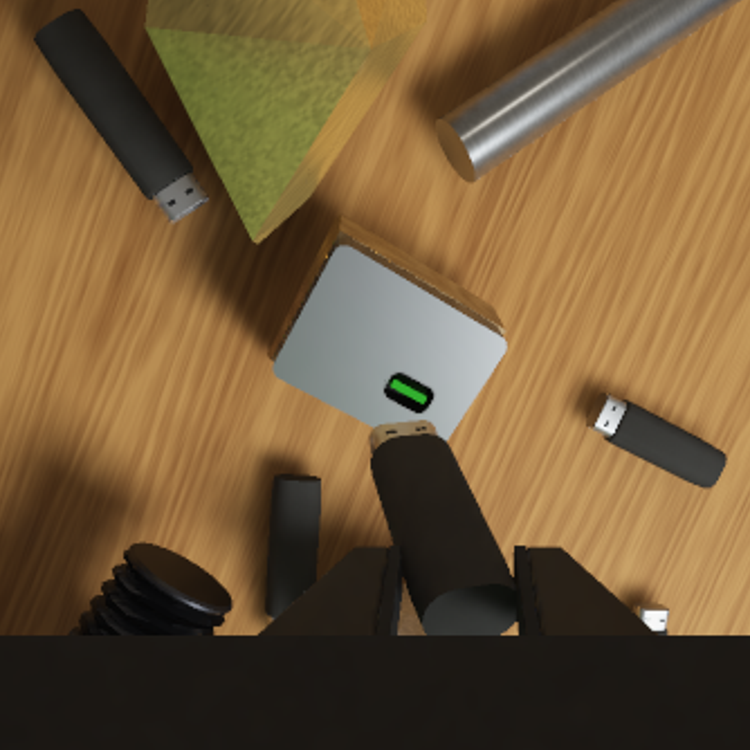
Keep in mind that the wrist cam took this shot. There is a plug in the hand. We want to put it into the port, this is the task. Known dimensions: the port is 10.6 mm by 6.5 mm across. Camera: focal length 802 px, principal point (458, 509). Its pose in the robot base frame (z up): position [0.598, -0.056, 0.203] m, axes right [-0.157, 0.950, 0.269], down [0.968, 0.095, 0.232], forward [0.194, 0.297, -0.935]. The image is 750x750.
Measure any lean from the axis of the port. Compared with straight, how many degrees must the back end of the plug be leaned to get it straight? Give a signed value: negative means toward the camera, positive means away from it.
-5°
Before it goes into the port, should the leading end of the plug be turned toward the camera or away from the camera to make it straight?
away
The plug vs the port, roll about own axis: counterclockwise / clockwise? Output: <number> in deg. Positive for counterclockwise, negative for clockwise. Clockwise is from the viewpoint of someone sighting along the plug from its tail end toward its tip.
+32
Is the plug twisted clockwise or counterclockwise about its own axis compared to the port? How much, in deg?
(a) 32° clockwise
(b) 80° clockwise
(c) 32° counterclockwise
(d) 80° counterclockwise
c
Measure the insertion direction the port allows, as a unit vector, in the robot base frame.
[-0.29, 0.10, -0.95]
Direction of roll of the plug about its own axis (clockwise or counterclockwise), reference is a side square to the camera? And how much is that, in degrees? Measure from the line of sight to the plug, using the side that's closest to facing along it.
18° clockwise
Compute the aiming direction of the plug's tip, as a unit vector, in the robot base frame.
[-0.34, -0.05, -0.94]
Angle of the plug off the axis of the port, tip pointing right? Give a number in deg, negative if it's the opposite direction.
-7
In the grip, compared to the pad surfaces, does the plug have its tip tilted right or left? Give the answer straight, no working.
Left
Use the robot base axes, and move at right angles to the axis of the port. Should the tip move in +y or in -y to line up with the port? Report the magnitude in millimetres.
6 mm +y
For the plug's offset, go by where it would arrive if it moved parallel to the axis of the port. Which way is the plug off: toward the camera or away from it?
Toward the camera, 12 mm.
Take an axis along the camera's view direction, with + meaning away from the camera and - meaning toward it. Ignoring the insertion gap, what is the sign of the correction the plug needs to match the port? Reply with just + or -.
+
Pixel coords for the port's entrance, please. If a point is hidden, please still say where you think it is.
(409, 393)
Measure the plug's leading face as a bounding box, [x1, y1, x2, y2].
[369, 419, 435, 459]
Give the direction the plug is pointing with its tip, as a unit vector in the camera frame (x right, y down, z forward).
[-0.24, -0.55, 0.80]
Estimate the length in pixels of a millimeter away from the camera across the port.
4.3
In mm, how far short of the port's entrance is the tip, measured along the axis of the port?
50 mm
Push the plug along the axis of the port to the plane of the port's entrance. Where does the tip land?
(390, 341)
